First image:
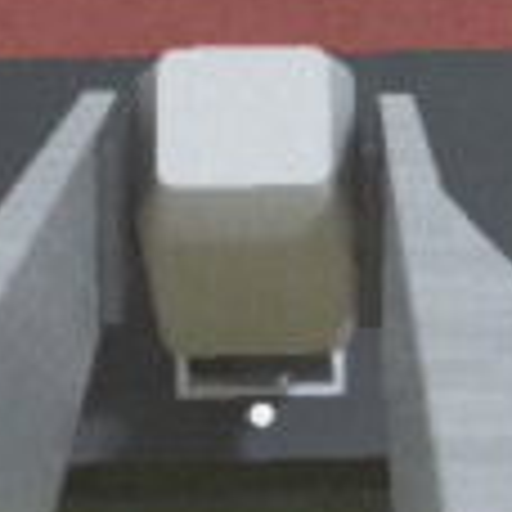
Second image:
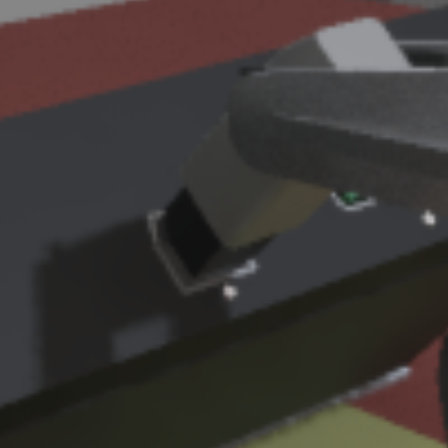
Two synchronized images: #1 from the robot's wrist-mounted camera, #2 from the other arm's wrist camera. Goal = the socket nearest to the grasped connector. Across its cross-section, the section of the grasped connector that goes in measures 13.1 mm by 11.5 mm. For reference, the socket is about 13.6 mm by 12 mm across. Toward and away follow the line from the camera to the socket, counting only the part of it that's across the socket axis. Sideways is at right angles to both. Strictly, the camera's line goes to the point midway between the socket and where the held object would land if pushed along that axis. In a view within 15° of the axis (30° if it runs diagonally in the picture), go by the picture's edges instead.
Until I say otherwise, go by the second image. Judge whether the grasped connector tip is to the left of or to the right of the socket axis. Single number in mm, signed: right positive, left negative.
0
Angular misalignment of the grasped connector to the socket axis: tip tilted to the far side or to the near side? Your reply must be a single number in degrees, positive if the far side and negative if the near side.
+0.3
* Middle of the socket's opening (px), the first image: [260, 324]
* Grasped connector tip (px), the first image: [259, 316]
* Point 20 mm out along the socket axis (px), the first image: [254, 247]
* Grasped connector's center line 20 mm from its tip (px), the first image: [253, 240]
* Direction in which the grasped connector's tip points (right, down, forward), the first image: [-0.01, 0.47, 0.88]
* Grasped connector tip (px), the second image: [203, 236]
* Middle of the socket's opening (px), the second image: [197, 244]
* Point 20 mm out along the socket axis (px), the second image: [263, 170]
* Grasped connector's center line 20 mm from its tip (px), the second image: [270, 163]
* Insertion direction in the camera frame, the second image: [-0.42, 0.54, 0.73]
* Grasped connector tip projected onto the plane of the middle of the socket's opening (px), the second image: [197, 243]
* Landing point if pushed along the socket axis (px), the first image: [260, 323]
